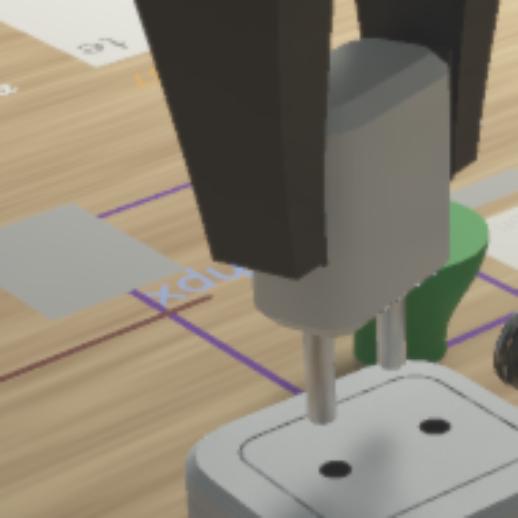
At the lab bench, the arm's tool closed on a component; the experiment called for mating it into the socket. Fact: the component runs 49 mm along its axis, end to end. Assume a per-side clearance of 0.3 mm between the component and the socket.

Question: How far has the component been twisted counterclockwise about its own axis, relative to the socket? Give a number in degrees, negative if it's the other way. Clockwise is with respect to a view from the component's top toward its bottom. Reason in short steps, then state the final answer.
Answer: Across its bottom, its midline runs from (346, 388) to (369, 395)
Matched to the socket, that would run from (349, 386) to (366, 396)
So it's rolled about 19° counterclockwise
=> 19
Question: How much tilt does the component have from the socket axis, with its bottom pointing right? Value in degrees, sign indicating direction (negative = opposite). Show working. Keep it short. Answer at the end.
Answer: Bottom at (357, 391)
30 mm back along its center line: (350, 204)
If it were straight, that would be at (355, 207)
The difference has a component of 4.7 px left
At about 7.12 px/mm, that's 4.7 / 7.12 = 0.7 mm
Its top leans asin(0.7 / 30) = 1° that way, so its bottom points right
=> 1
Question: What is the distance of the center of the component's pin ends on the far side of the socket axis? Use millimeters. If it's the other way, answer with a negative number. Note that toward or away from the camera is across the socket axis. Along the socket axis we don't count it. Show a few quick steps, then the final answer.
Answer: Bottom at (357, 391), socket at (386, 447)
Gap along the axis ≈ 7.4 mm
Pushed straight in, it lands at (358, 433)
Its miss has a component of 14.3 px away from the camera
Scale that way ≈ 3.53 px/mm
Offset = 14.3 / 3.53 = 4.1 mm
=> 4.1
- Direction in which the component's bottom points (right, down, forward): [0.07, 0.83, 0.55]
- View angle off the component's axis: 61°
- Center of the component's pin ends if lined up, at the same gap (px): (386, 405)
